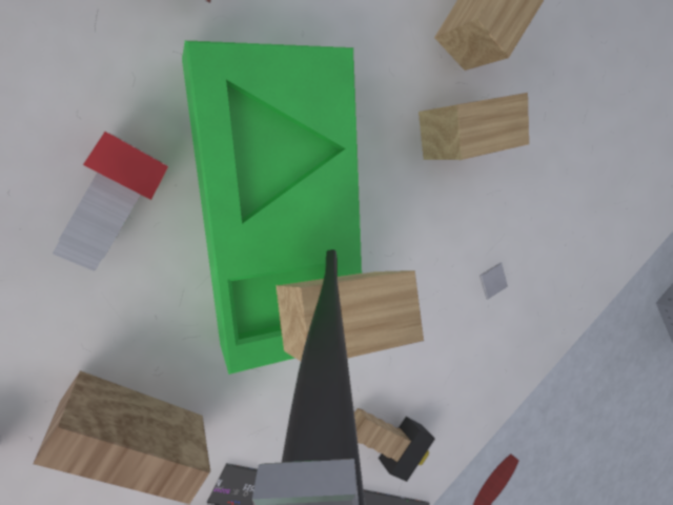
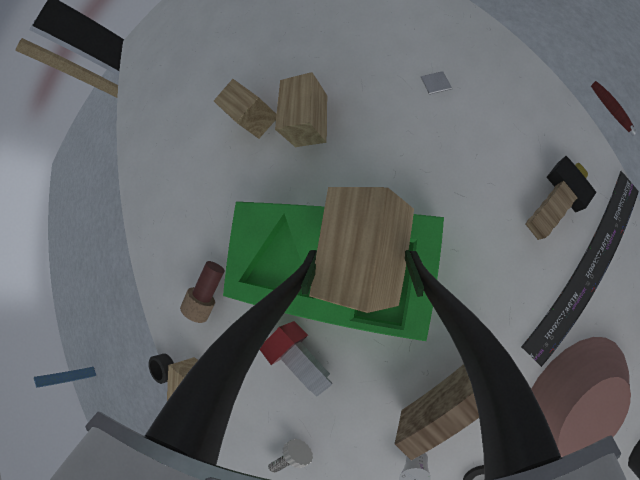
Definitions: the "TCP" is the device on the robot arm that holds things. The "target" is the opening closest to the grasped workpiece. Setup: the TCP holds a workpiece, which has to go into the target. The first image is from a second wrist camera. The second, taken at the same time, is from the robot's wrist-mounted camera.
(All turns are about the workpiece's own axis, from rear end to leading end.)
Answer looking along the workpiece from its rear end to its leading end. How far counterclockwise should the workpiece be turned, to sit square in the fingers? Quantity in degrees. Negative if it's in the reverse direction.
+9.9
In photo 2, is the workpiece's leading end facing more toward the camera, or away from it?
away
